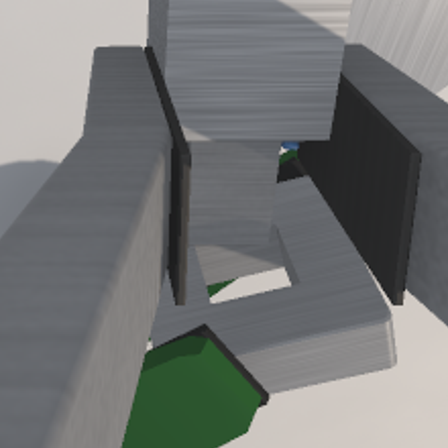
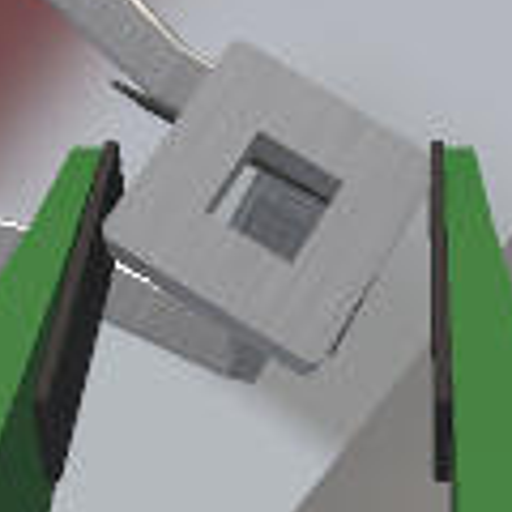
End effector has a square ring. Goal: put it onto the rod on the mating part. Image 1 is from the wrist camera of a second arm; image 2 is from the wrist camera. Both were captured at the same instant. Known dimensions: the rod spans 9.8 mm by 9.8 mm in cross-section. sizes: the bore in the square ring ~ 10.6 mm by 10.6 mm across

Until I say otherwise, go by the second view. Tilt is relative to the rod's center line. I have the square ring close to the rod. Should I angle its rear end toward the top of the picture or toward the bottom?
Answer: Bottom

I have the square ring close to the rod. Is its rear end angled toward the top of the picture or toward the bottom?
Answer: Top

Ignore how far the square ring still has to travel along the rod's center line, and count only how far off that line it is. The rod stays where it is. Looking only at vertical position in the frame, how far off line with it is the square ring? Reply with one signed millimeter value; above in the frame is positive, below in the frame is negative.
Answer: +4 mm

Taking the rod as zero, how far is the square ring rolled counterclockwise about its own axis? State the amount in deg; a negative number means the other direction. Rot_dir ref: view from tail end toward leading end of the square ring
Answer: -3

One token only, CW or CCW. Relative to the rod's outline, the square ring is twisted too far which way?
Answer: CW

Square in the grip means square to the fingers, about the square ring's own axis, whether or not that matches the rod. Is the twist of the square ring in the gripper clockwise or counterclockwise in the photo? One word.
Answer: clockwise
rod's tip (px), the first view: (218, 225)
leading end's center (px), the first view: (244, 262)
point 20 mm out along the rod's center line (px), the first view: (206, 344)
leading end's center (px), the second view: (269, 217)
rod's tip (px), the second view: (274, 253)
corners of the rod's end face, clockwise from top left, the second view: (261, 208), (319, 240), (287, 299), (228, 267)
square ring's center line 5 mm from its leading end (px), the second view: (273, 203)
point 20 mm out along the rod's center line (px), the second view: (256, 242)
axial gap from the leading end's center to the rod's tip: 4 mm
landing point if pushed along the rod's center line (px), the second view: (273, 220)
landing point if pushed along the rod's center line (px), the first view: (247, 235)
